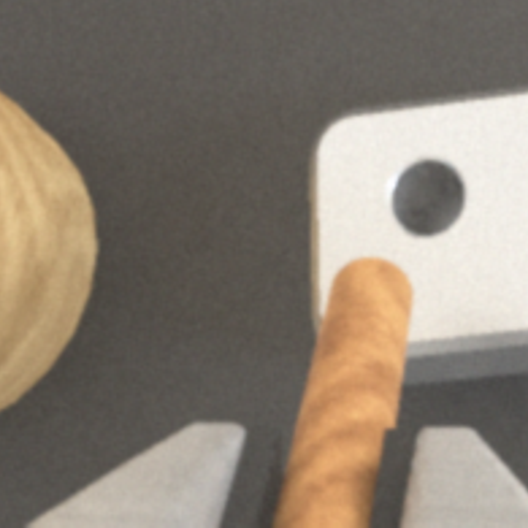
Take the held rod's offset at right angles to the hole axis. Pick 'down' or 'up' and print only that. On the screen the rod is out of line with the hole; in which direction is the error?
down
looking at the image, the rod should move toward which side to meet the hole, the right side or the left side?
the left side
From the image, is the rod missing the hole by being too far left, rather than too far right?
No
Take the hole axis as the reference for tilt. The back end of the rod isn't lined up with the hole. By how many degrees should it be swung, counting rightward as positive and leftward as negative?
-8°
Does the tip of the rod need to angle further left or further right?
Further right
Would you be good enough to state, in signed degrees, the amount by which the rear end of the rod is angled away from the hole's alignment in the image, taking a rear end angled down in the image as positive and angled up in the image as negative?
+40°
